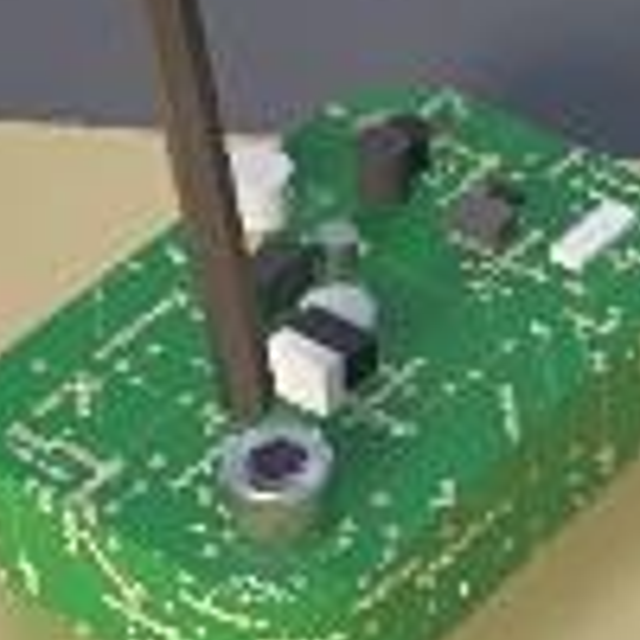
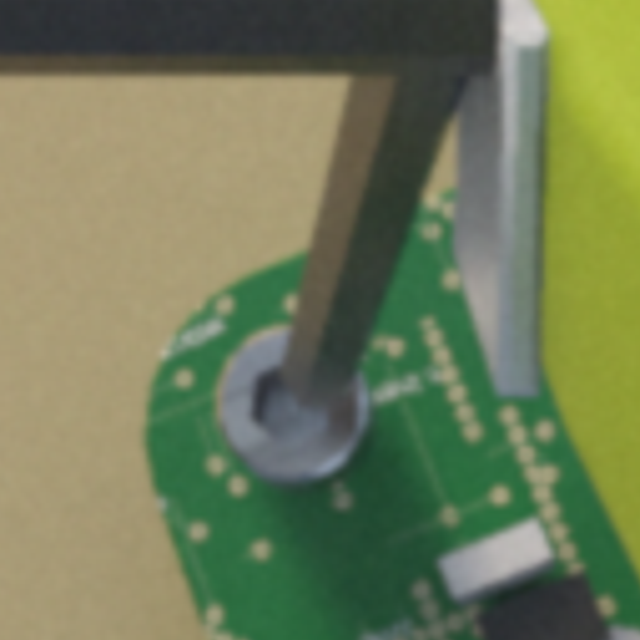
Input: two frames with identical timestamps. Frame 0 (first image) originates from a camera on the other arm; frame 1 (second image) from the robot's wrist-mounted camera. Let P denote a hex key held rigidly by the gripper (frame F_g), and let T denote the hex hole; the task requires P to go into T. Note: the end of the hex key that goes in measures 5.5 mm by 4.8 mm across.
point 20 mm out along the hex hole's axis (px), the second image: (252, 351)
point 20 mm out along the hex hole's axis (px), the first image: (263, 300)
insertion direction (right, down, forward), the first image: [-0.04, 0.74, 0.68]
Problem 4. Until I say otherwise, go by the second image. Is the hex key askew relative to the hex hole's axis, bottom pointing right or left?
left
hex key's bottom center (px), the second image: (318, 375)
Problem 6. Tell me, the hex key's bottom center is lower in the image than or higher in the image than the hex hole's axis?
higher
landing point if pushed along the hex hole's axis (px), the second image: (325, 386)
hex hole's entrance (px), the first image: (277, 458)
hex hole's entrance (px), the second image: (290, 401)
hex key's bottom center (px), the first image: (252, 410)
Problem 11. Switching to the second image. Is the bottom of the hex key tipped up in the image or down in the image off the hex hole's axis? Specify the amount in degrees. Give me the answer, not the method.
down, 1°
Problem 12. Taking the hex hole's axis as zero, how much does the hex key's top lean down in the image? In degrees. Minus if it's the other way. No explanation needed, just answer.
-1
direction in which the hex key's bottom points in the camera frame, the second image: [-0.01, 0.42, 0.91]
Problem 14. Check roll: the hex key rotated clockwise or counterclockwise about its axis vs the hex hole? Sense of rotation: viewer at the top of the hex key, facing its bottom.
clockwise
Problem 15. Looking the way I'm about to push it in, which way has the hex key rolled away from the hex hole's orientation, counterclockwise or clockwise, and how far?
Clockwise, 20°.
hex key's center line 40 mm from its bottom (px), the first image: (175, 42)
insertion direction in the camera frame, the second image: [0.17, 0.39, 0.91]
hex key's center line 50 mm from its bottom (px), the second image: (375, 188)
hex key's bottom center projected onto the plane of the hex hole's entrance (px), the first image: (255, 447)
